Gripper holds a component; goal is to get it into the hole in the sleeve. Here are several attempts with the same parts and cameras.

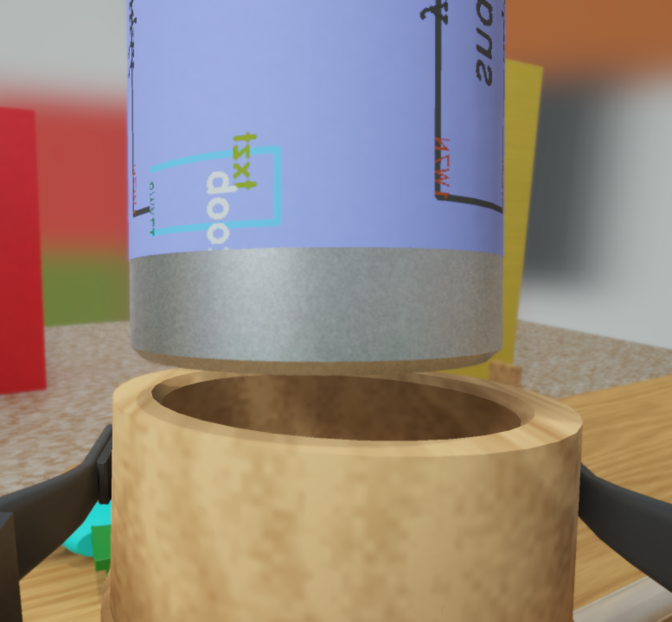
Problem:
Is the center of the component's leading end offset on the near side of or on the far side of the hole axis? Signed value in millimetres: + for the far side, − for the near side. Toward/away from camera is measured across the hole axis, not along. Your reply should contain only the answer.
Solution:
-8.5

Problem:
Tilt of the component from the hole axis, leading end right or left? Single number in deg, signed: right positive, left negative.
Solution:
2

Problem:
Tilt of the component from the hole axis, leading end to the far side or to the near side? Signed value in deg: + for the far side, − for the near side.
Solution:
-1
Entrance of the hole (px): (334, 391)
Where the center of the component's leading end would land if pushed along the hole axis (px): (308, 398)

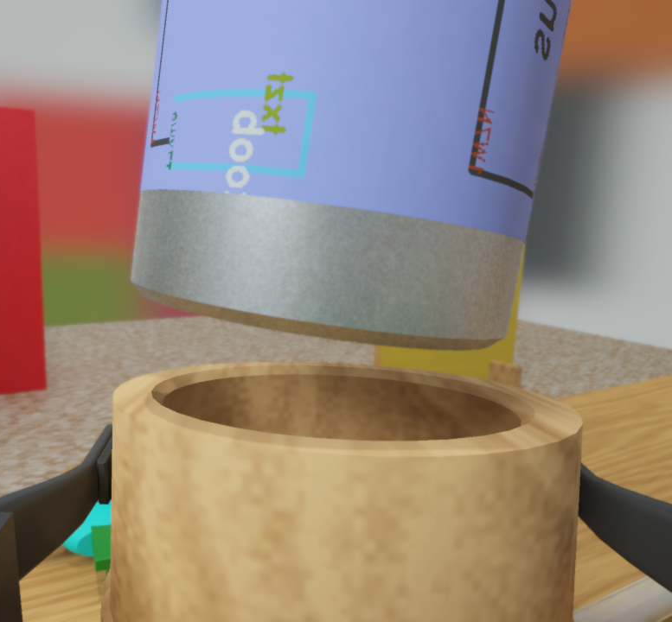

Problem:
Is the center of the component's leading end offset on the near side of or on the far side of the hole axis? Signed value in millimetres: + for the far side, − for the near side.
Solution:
-9.9

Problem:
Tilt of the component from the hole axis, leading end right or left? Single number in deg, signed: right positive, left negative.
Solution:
-7

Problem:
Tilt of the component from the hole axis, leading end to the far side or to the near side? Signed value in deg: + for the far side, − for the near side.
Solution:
3
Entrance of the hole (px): (334, 391)
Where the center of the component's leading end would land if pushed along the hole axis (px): (308, 399)

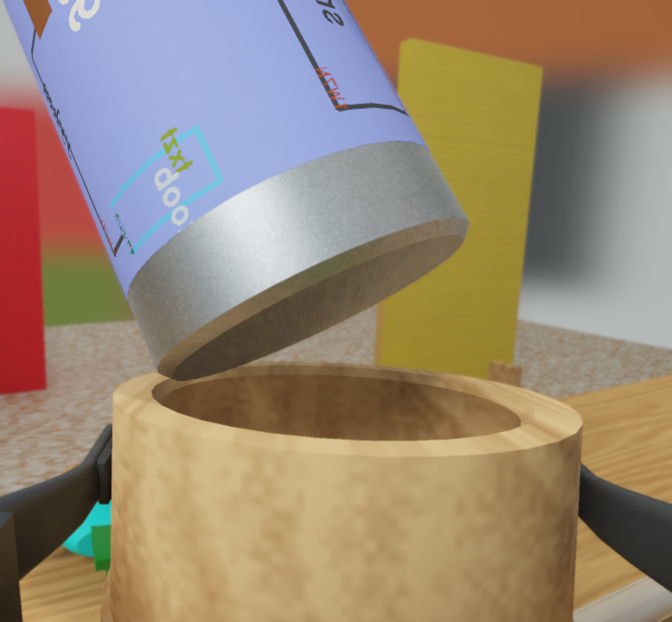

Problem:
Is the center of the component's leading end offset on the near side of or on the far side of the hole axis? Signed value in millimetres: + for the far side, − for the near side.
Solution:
-1.7

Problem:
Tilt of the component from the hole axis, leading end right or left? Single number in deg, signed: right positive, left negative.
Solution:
27

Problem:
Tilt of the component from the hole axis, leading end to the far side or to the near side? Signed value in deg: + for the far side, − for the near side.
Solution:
-11
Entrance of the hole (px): (334, 391)
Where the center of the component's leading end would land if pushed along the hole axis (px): (314, 391)

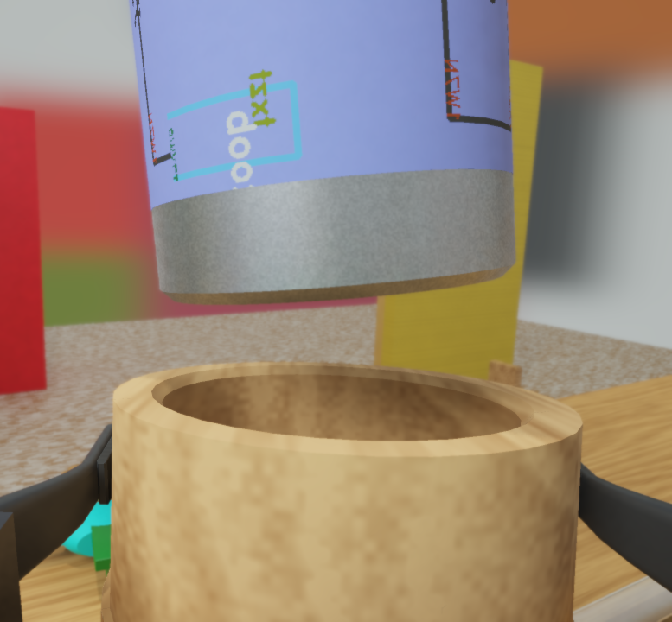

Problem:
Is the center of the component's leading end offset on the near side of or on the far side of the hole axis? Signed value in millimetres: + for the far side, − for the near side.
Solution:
-3.0

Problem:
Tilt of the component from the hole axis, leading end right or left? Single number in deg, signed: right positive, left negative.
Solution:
6

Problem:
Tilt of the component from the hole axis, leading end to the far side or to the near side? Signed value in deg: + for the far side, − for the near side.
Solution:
5
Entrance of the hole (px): (334, 391)
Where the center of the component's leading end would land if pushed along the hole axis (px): (327, 393)

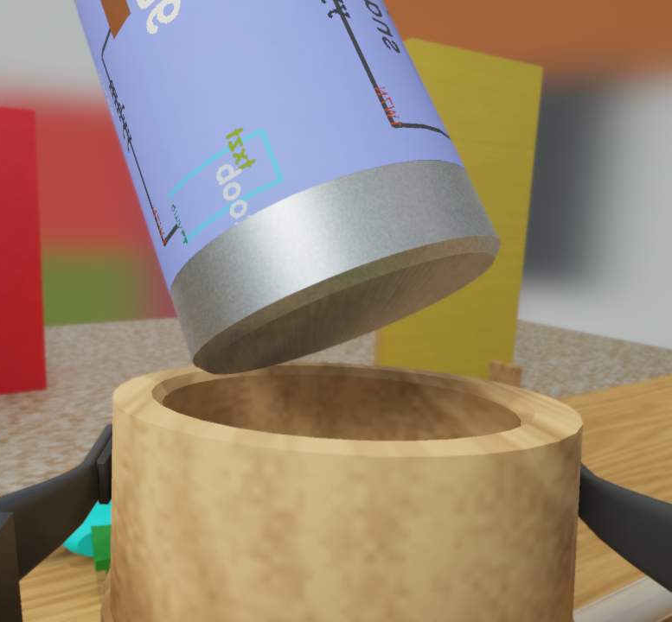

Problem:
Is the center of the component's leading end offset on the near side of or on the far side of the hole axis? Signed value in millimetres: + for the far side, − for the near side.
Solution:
4.0

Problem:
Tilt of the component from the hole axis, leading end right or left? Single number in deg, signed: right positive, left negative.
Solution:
23

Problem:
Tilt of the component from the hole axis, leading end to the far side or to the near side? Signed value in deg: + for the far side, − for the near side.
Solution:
-13
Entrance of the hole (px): (334, 391)
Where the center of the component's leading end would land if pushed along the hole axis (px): (344, 388)

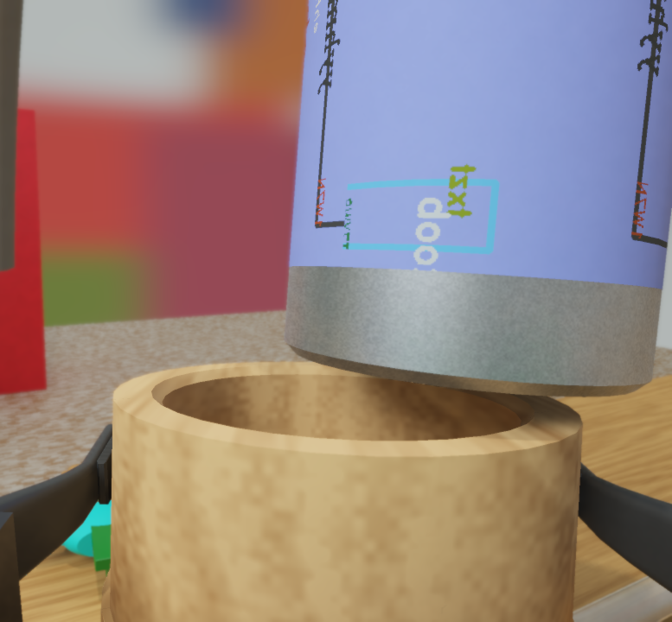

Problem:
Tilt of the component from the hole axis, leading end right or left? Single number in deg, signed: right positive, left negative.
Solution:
-3

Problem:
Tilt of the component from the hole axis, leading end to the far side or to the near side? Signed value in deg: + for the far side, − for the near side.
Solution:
0
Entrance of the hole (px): (334, 391)
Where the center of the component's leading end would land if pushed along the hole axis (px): (447, 395)

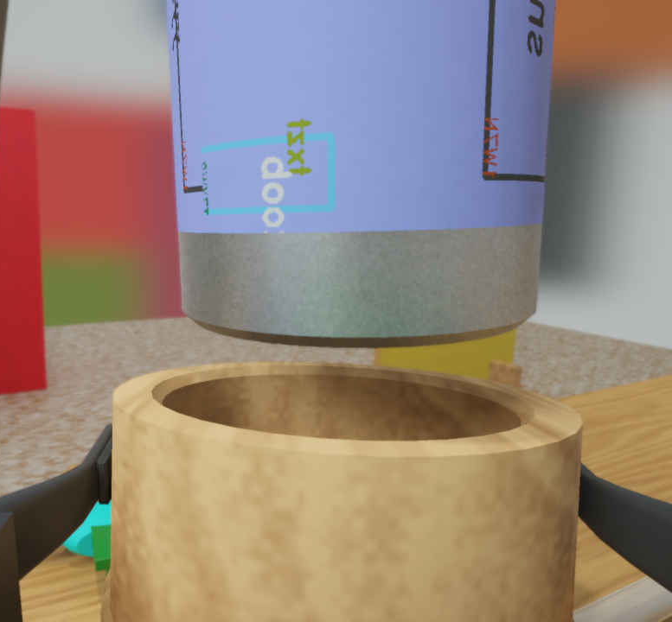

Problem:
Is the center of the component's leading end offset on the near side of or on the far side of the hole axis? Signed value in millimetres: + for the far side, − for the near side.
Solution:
-1.4

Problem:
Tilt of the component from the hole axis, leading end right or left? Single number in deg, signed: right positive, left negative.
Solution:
2

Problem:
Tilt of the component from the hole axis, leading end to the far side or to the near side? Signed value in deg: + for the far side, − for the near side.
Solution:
8
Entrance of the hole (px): (334, 391)
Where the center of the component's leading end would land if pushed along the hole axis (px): (347, 393)

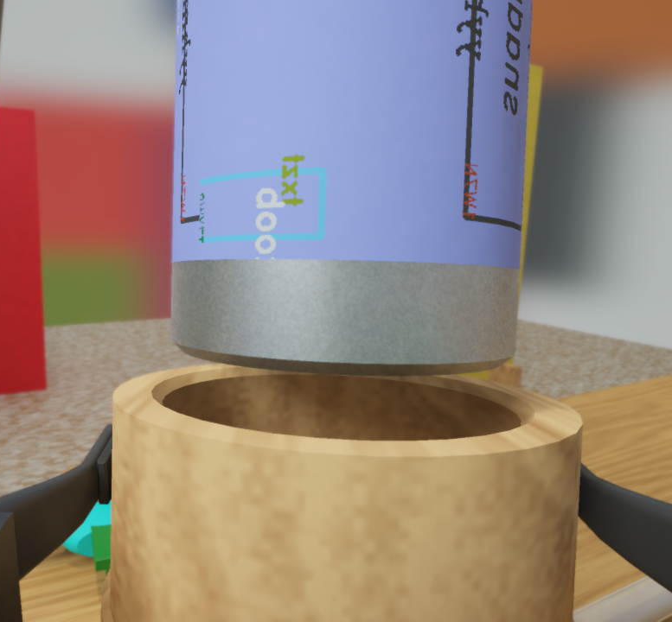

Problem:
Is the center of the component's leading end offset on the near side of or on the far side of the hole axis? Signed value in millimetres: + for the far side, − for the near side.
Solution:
0.0

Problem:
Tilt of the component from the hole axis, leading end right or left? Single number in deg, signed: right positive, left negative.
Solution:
0

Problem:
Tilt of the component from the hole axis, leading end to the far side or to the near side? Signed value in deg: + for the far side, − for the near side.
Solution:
0
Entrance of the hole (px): (334, 391)
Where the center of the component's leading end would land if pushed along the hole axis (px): (334, 391)
